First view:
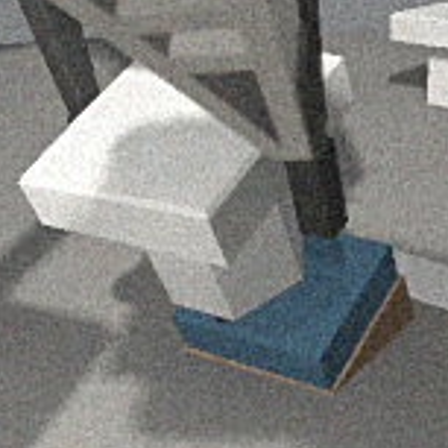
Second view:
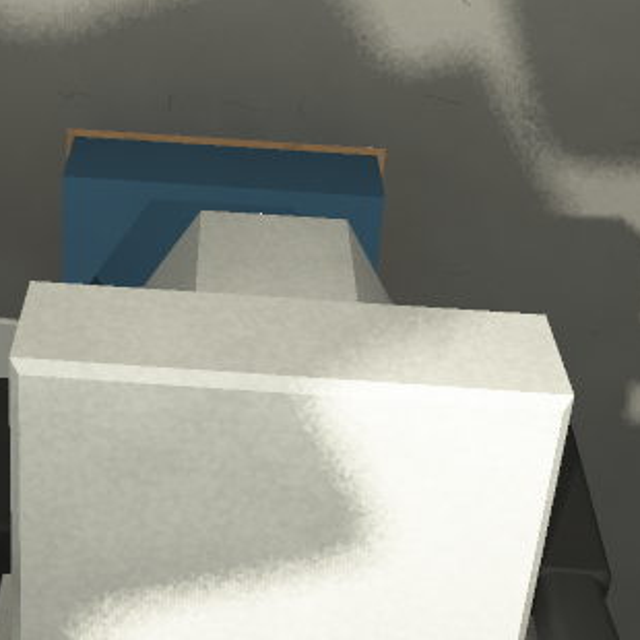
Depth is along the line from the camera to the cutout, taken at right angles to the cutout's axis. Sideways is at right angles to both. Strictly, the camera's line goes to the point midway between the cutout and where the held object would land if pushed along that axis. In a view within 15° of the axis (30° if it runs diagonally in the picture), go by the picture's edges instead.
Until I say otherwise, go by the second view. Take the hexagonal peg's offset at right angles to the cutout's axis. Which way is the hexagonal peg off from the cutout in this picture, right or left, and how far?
Right, 6.3 mm
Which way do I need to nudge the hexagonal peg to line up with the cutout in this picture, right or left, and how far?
Left, 6.3 mm
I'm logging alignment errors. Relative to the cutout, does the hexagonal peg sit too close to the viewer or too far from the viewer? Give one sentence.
It sits too close to the viewer.
